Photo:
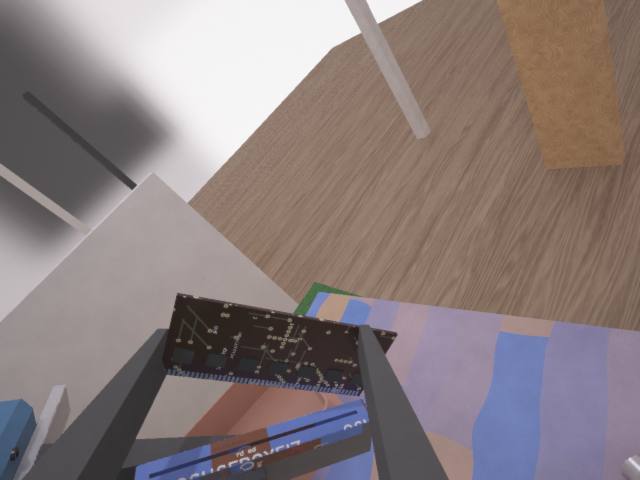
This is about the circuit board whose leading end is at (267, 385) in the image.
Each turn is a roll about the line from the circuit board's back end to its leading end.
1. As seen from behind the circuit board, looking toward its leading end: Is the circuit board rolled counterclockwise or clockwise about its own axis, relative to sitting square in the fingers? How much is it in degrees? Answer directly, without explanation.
Counterclockwise, 8°

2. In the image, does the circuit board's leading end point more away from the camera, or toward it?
Away
